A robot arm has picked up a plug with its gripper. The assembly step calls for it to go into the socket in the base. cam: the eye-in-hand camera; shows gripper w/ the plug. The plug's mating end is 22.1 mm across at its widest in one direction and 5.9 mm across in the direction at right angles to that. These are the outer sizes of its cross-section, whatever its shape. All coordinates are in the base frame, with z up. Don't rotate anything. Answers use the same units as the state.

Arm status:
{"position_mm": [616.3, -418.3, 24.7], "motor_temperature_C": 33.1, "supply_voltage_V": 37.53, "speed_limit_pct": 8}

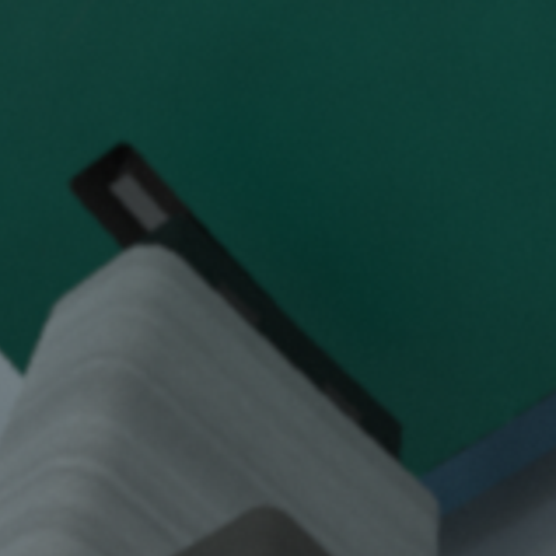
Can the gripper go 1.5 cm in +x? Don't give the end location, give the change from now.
[15.0, 0.0, 0.0]

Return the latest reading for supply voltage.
37.53 V
